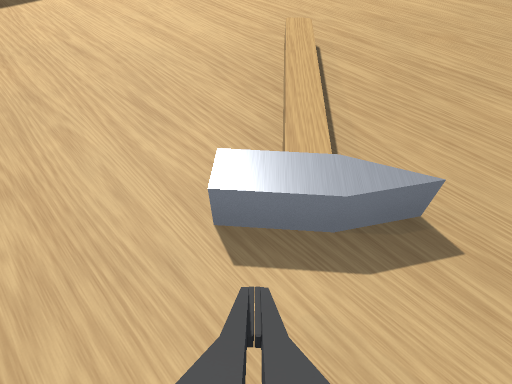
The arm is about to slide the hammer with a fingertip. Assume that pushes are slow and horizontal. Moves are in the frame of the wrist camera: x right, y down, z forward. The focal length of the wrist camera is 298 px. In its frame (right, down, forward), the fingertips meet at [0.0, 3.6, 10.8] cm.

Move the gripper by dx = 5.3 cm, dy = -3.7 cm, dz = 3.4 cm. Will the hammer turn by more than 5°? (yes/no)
yes

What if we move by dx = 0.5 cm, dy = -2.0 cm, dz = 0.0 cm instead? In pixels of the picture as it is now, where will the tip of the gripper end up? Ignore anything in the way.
[267, 236]

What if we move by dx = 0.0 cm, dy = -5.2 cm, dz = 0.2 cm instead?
[254, 148]

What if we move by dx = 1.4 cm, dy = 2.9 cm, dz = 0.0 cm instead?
[292, 371]

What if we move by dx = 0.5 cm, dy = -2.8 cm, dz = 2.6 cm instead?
[265, 210]
